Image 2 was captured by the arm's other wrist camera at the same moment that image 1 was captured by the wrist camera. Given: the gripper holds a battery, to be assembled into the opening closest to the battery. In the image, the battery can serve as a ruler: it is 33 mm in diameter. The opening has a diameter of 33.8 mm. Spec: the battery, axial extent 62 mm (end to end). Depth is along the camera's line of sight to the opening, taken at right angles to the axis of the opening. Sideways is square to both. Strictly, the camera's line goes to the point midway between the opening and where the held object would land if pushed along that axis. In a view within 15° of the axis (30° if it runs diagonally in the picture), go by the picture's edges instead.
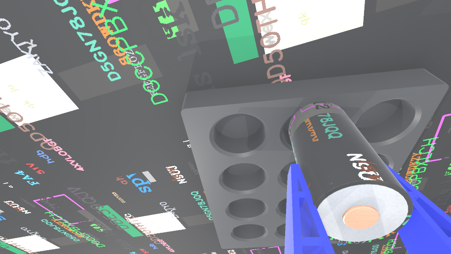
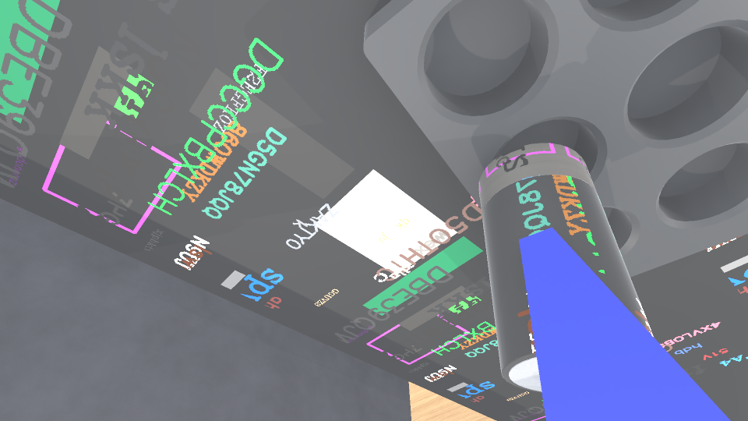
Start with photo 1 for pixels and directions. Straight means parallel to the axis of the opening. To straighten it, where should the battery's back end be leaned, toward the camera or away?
It should be leaned away from the camera.

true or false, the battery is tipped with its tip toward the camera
false

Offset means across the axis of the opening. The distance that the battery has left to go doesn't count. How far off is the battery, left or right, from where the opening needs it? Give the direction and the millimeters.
4.2 mm right

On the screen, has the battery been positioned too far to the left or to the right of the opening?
It has been positioned too far to the right.

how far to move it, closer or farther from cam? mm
farther, 4.7 mm

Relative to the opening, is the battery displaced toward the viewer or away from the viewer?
Toward the viewer

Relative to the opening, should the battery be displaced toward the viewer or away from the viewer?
Away from the viewer
